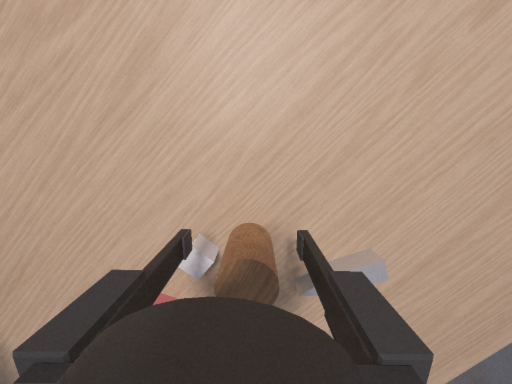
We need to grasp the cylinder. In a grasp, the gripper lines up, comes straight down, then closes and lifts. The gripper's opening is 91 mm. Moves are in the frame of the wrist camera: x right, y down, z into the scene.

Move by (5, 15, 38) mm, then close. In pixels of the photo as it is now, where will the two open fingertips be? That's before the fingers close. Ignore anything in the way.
(208, 244) and (293, 244)

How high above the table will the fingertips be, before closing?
30 mm

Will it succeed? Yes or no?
Yes
